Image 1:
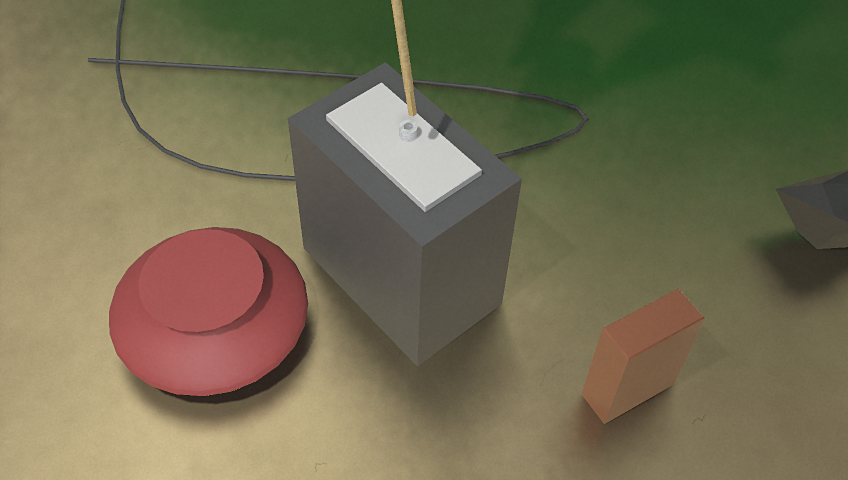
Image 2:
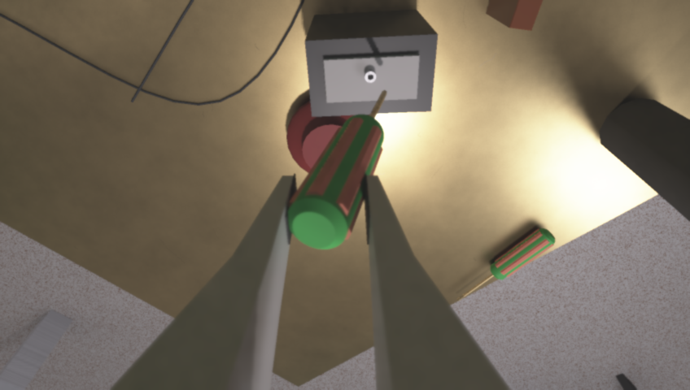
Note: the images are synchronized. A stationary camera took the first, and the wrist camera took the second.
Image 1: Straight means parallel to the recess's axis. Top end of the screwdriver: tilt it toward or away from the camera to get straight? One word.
toward

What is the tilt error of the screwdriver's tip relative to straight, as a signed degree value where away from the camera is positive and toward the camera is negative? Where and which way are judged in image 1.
-11.8°

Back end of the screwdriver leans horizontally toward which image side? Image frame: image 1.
Left

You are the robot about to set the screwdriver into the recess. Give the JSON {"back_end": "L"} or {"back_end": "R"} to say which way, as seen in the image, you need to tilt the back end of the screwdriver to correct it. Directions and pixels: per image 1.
{"back_end": "R"}

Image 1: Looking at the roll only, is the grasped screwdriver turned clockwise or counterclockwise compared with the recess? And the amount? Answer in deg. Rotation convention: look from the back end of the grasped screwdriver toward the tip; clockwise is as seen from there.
Unclear from this view: somewhere between 23.0 deg clockwise and 13.0 deg counterclockwise. A closer look or another angle would help.

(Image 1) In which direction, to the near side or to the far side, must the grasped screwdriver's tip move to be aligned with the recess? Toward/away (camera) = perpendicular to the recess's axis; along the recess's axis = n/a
far side

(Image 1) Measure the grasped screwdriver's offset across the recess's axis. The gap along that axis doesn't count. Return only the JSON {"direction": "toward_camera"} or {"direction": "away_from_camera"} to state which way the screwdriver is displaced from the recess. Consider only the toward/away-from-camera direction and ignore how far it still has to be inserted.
{"direction": "toward_camera"}
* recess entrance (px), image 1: (408, 126)
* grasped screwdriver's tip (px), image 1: (412, 114)
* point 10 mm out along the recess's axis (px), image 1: (408, 107)
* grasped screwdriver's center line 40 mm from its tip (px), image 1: (398, 13)
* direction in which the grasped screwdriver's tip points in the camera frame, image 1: [0.11, 0.74, 0.66]
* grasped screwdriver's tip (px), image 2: (384, 92)
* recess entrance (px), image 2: (370, 77)
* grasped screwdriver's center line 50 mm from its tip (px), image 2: (367, 125)
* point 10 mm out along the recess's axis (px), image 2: (371, 82)
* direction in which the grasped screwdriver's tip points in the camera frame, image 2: [0.26, -0.53, 0.81]
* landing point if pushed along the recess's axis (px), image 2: (382, 83)
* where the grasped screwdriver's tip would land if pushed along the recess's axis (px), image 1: (412, 143)

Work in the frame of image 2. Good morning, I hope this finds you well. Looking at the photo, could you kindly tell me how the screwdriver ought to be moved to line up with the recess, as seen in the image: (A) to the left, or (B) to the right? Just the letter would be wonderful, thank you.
A

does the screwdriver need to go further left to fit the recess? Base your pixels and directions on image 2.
yes
